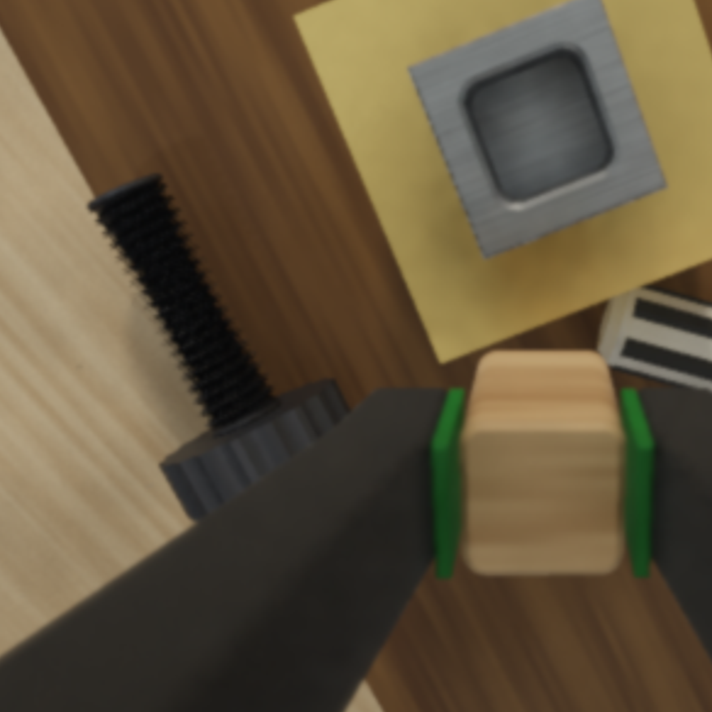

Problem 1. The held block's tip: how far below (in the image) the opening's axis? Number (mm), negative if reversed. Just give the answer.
+38.5
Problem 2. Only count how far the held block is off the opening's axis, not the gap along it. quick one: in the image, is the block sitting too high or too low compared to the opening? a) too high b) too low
b
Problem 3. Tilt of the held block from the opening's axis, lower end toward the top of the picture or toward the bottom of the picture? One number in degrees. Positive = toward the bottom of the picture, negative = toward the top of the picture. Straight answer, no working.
-1.5
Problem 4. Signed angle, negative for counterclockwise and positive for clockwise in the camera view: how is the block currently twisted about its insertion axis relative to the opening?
21.3°
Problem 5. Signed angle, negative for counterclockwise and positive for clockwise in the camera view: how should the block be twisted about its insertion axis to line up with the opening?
-21.3°
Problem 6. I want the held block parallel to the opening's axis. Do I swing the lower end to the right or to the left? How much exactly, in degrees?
0.2° left
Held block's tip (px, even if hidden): (542, 412)
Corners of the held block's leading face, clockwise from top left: (484, 355), (601, 356), (599, 467), (485, 467)
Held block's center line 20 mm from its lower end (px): (542, 455)
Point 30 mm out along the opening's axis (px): (539, 124)
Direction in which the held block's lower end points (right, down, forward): [-0.02, -0.28, 0.96]
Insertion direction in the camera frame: [-0.02, -0.26, 0.97]
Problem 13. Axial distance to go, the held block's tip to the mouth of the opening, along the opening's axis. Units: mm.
Can't tell exactly when looking along the axis: roughly 4 to 22 mm. A side view would settle it.
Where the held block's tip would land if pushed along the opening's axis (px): (542, 382)
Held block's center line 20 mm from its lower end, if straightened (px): (543, 451)
